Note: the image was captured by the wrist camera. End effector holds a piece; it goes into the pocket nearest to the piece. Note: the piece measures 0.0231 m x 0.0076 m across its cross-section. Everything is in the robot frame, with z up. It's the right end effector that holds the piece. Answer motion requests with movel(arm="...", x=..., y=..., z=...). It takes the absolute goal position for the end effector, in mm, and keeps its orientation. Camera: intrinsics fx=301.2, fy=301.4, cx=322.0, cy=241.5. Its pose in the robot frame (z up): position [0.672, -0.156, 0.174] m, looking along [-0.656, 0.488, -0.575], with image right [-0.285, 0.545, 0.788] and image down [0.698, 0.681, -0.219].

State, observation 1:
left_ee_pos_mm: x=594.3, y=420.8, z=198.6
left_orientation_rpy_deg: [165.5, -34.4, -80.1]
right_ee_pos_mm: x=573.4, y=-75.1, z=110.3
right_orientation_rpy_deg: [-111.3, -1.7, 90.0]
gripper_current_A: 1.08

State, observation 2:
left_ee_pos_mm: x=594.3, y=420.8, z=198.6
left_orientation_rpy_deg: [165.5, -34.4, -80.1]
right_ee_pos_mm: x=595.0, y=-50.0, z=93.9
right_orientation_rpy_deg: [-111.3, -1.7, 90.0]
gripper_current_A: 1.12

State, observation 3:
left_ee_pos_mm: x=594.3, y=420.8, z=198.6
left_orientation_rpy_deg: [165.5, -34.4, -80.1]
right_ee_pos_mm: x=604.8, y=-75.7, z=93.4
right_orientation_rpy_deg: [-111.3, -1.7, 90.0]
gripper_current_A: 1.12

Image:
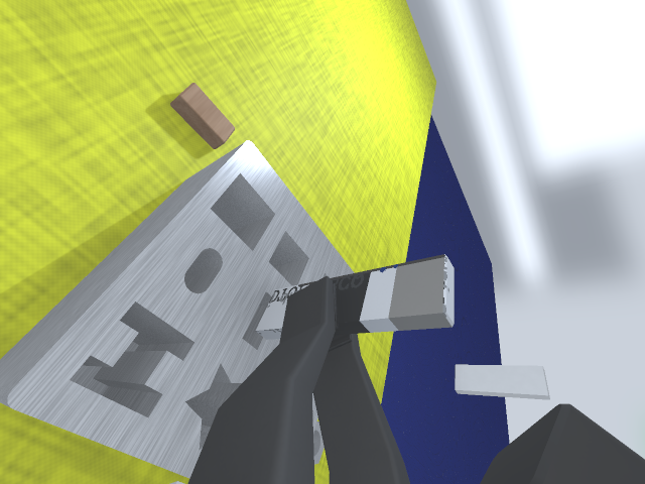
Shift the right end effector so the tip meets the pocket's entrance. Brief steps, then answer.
Now at x=604.8, y=-75.7, z=93.4
Move by x=4.1, y=-1.5, z=-1.9
x: 604.8 + 4.1 = 608.9
y: -75.7 - 1.5 = -77.2
z: 93.4 - 1.9 = 91.5
Final answer: movel(arm="right", x=608.9, y=-77.2, z=91.5)
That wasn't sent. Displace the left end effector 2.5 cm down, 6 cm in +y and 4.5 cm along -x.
movel(arm="left", x=549.3, y=480.8, z=173.6)
